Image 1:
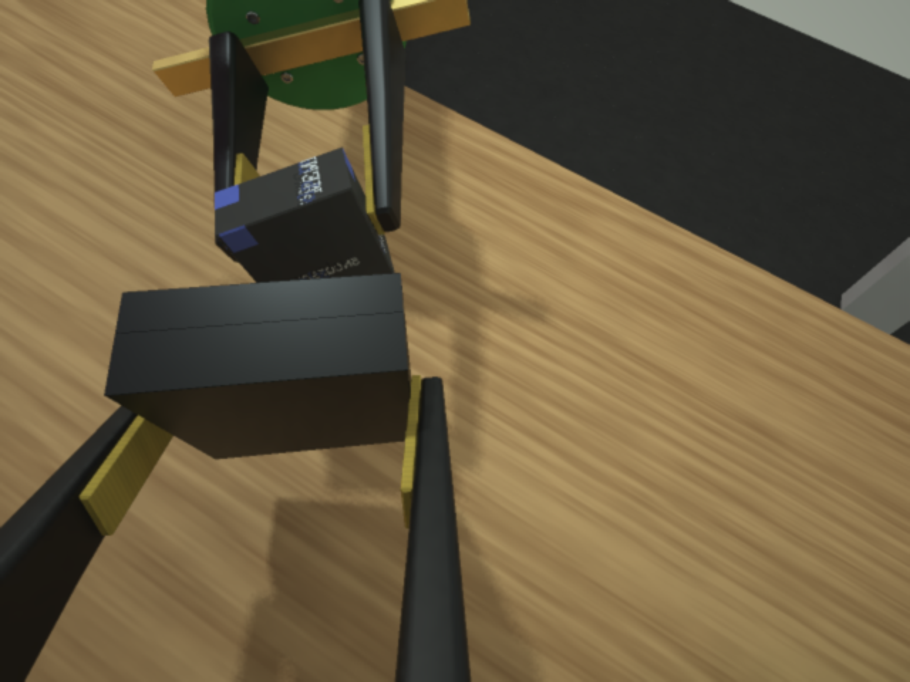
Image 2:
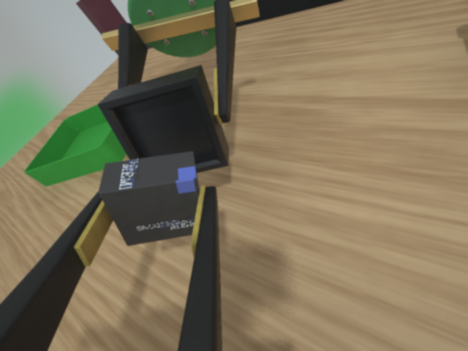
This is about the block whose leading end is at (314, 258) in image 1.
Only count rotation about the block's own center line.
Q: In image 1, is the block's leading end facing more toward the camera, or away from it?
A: toward
